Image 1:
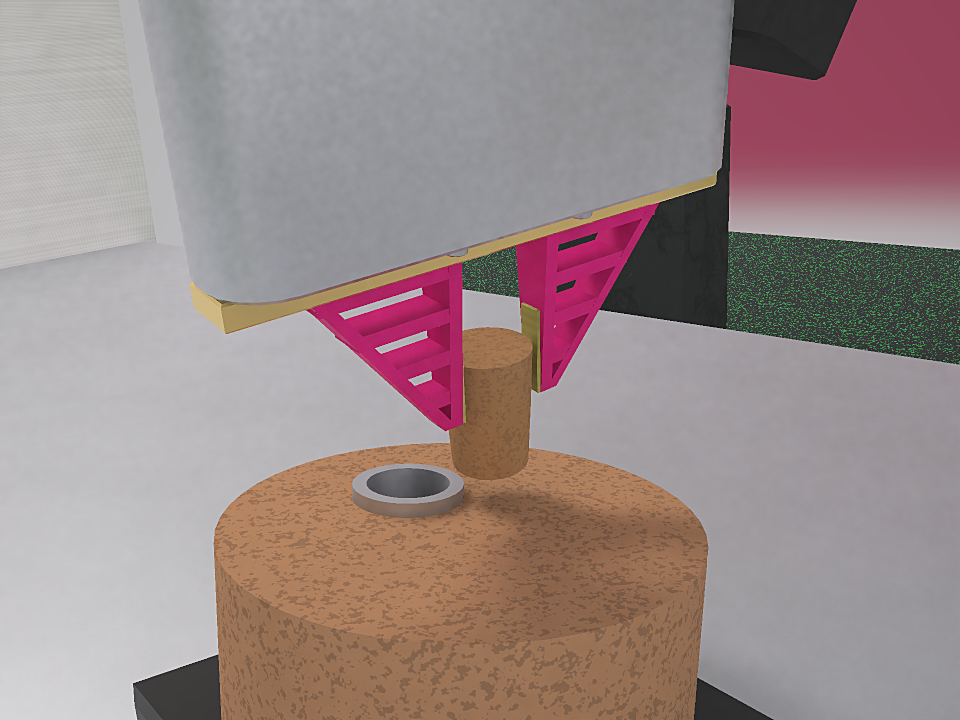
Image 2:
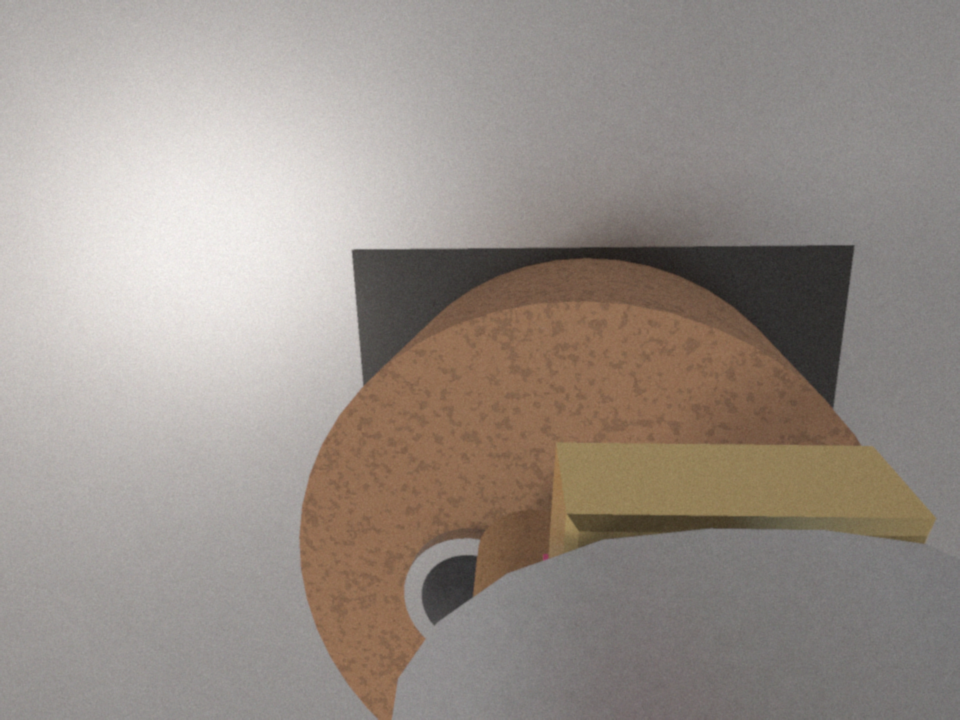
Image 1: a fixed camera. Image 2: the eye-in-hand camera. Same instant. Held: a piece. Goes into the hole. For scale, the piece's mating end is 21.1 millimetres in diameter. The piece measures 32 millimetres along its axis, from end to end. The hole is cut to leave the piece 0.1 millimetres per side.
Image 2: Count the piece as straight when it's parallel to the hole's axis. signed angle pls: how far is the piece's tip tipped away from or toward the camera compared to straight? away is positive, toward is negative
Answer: -9°
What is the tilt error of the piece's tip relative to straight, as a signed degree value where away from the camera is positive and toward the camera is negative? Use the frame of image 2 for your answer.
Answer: -9°
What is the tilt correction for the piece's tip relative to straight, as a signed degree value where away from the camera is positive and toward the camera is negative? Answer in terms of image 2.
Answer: +9°
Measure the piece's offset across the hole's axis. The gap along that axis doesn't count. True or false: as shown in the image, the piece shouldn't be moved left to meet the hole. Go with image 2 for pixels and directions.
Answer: False
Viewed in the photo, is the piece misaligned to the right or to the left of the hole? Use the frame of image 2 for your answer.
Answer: Right
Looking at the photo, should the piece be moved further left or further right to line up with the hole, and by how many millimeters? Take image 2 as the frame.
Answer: Further left, 8.6 mm
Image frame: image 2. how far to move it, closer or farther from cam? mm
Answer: farther, 19.0 mm
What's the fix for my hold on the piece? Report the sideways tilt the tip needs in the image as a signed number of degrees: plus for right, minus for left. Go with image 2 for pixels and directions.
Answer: 11°
